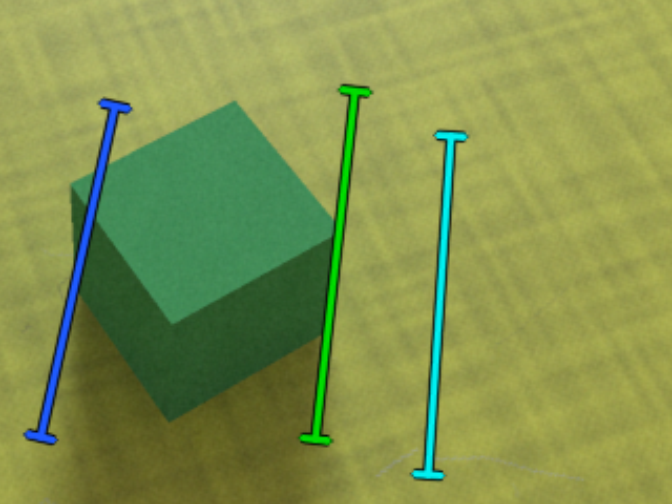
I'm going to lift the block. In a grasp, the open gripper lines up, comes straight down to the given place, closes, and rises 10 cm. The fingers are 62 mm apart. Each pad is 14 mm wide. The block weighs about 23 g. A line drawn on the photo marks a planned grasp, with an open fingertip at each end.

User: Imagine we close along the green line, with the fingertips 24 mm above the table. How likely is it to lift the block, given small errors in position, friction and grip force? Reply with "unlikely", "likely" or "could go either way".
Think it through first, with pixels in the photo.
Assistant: Open fingertips: (315, 439) and (355, 91)
Way in: clear.
The fingers overlap it by 7 mm from their tips.
They meet a corner or a slope.
That's too steep for friction to hold.
Answer: unlikely
